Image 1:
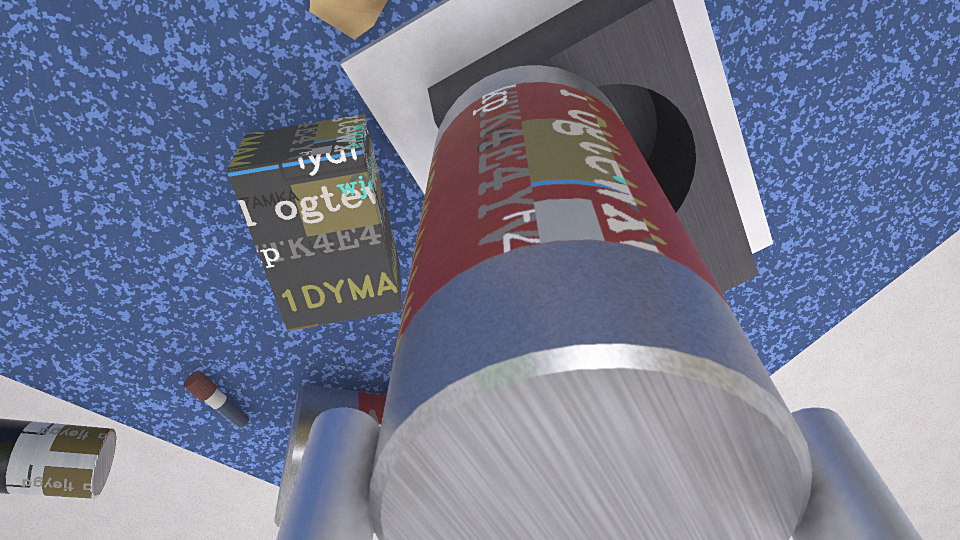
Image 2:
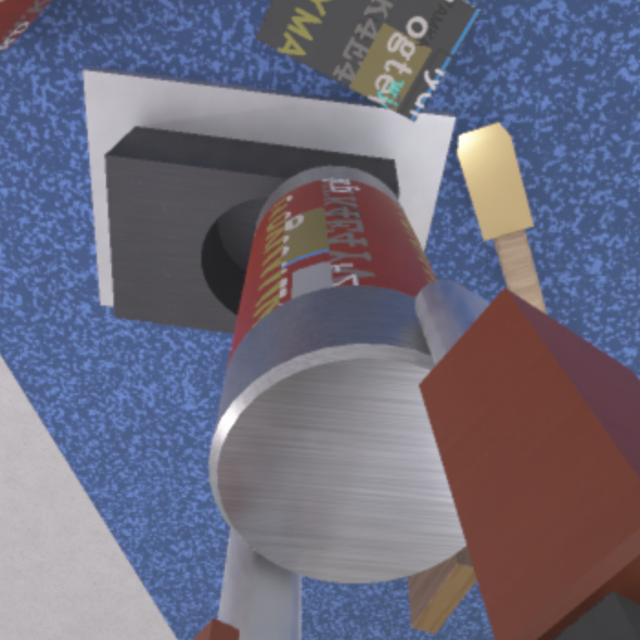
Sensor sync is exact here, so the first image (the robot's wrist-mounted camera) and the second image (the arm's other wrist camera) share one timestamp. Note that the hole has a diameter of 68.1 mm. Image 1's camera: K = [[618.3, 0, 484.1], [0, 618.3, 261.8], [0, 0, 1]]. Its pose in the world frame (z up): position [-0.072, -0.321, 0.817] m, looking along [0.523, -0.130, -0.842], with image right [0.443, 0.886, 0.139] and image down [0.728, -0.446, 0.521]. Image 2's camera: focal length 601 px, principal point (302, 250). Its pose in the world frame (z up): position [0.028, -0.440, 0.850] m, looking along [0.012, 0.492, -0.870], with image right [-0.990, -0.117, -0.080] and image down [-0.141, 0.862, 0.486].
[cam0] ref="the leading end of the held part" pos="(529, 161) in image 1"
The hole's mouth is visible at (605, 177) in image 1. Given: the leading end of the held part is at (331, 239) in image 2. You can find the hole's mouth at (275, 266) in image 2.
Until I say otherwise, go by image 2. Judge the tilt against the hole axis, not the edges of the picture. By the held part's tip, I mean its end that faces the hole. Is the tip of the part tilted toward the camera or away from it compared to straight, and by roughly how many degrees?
Away from the camera, 7°
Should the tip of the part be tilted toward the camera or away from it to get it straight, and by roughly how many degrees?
Toward the camera, 7°
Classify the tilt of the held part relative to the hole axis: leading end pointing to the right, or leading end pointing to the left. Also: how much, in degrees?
4° left
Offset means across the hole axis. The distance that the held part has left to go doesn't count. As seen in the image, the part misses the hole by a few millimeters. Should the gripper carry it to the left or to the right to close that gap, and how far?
To the left, 23 mm
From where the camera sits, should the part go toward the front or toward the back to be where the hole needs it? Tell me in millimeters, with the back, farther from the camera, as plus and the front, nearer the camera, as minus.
+22 mm
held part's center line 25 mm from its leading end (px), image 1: (534, 193)
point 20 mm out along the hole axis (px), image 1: (623, 202)
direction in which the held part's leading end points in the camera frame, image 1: [0.00, -0.52, 0.85]
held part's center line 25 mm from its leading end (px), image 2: (334, 263)
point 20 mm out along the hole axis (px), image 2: (269, 290)
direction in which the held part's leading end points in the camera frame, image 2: [0.00, -0.38, 0.92]
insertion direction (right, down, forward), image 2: [0.08, -0.49, 0.87]
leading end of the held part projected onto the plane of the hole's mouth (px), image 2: (332, 231)
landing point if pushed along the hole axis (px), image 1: (525, 153)
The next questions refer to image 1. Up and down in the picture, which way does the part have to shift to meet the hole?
Down
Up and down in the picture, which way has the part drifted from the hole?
Up
